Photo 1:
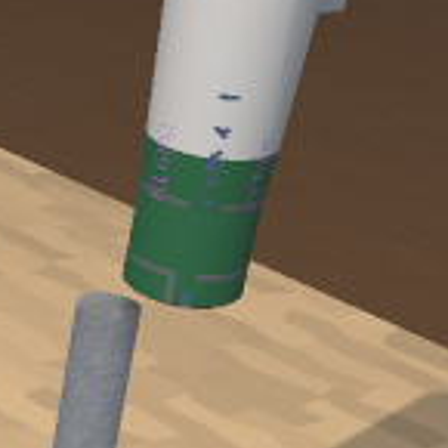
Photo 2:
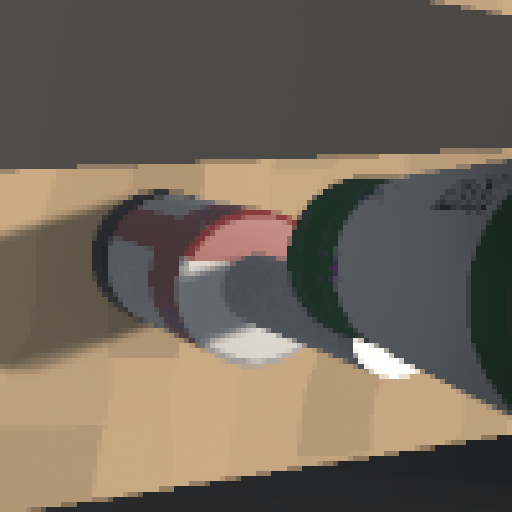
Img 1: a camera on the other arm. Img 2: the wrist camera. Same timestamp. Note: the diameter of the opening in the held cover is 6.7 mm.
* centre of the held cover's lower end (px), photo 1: (181, 285)
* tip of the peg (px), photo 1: (108, 304)
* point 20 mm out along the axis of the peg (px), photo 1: (143, 108)
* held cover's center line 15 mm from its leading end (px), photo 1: (212, 136)
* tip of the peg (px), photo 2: (395, 334)
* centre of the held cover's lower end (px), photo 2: (367, 257)
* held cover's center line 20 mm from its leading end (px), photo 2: (449, 270)
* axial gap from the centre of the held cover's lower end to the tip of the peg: 3 mm
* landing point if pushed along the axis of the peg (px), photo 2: (354, 254)
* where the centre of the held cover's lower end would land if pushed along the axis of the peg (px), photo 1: (175, 318)
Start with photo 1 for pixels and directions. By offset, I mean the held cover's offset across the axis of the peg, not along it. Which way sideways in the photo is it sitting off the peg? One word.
right
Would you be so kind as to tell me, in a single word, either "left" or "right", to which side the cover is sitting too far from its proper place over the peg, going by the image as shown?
right
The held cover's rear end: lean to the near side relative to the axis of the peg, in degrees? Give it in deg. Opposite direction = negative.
1
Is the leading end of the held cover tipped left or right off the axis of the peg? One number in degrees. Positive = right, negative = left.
-1
